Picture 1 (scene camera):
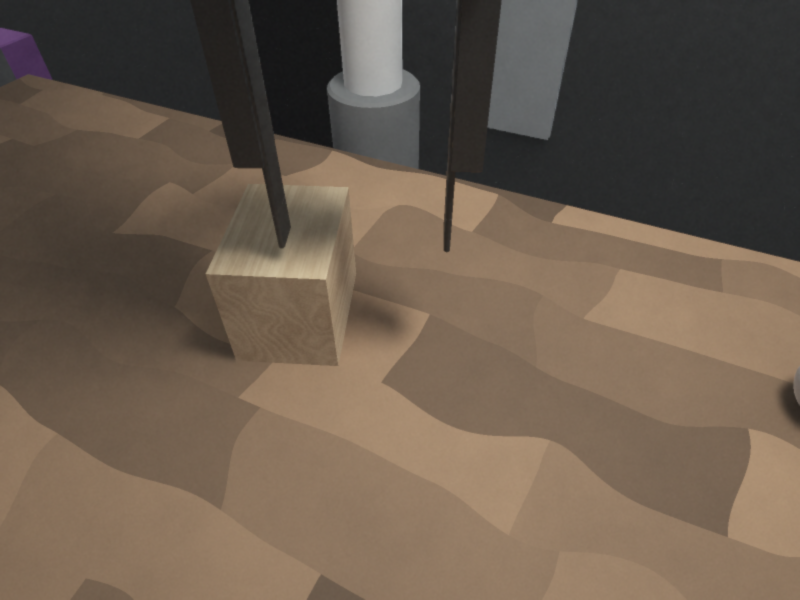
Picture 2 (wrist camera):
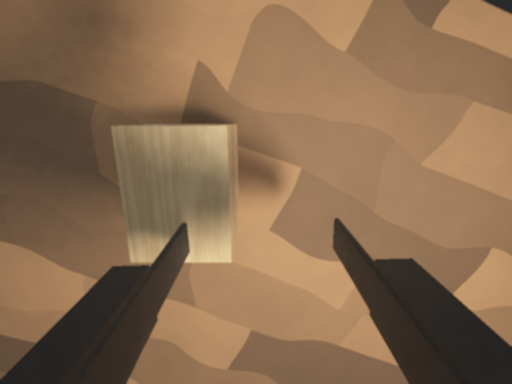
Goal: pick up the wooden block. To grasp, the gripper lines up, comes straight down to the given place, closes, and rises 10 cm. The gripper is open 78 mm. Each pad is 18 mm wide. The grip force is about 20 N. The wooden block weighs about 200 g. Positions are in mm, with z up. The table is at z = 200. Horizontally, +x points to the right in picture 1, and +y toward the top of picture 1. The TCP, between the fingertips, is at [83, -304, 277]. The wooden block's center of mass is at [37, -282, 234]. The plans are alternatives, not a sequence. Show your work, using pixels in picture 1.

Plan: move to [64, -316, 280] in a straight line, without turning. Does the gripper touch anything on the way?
Path of the gripper's tip: [365, 239] to [325, 253]
Height above the table: 77 mm to 80 mm
Nothing is in the way.
Answer: No

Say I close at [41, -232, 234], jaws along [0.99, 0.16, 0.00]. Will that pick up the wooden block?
Open fingertips: [247, 228] and [368, 215]
Their height above the table: 34 mm
Way in: clear.
The fingers overlap it by 35 mm from their tips.
They meet a corner or a slope.
That's too steep for friction to hold.
Answer: No
